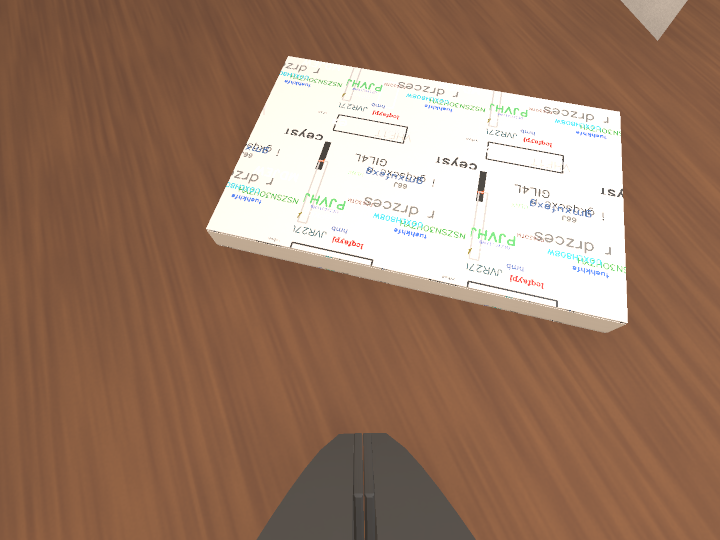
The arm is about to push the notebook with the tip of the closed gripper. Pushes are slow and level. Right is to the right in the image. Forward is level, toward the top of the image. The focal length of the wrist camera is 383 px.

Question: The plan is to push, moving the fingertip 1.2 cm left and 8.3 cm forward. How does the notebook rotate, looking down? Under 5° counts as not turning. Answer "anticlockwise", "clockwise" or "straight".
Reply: clockwise

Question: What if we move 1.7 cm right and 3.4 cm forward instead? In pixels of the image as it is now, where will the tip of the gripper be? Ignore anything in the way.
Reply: [418, 332]
